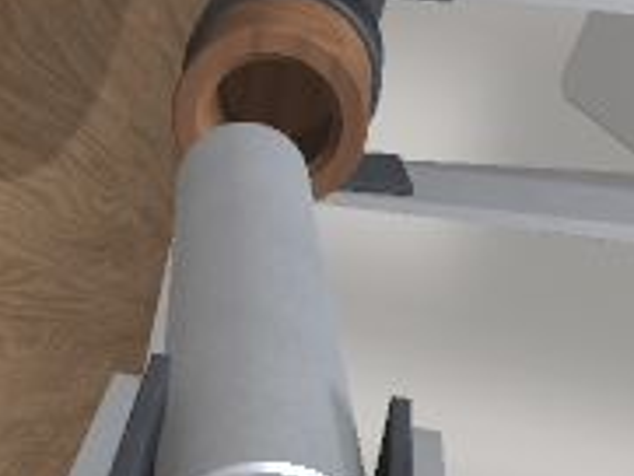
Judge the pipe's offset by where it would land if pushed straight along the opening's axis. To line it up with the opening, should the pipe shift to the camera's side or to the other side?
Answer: the camera's side
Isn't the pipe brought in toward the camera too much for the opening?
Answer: No
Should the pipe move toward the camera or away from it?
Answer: toward
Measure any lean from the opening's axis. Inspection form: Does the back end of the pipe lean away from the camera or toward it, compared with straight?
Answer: The back end leans 5° toward the camera.
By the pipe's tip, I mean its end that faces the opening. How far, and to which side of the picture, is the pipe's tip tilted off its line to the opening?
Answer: 7° to the left
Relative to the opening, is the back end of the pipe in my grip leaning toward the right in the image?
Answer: Yes
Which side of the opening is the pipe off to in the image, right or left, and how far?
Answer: Left, 1.1 mm
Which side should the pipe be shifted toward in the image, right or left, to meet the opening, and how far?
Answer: Right, 1.1 mm
